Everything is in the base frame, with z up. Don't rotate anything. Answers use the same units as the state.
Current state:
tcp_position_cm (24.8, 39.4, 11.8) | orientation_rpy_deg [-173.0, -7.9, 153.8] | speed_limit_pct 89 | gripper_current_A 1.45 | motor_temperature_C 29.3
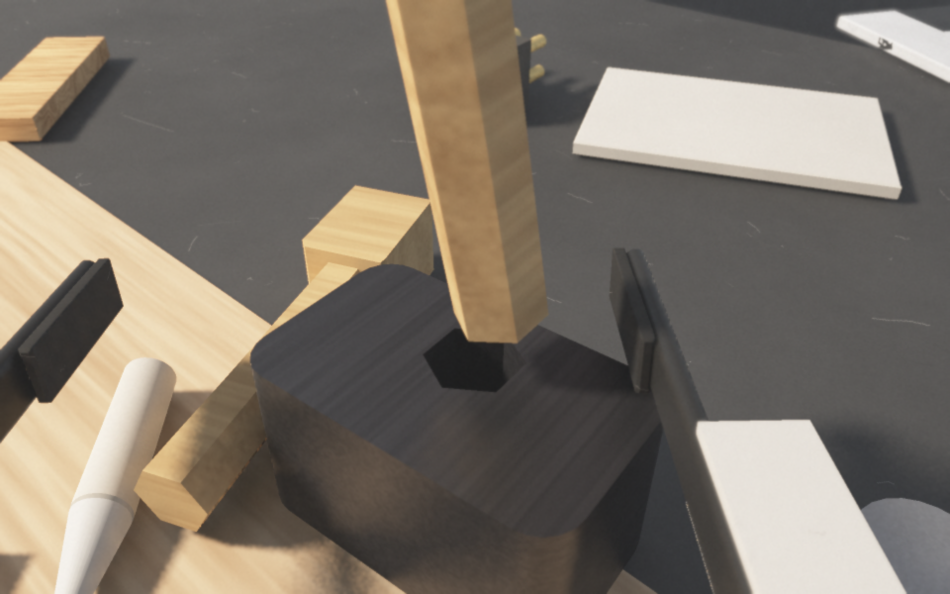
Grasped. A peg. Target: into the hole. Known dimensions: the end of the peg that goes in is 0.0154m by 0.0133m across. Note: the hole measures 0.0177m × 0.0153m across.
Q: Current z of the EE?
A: 11.8 cm
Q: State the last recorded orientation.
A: [-173.0, -7.9, 153.8]
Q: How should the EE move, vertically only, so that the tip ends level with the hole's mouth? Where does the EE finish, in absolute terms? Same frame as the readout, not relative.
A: (24.8, 39.4, 10.7)
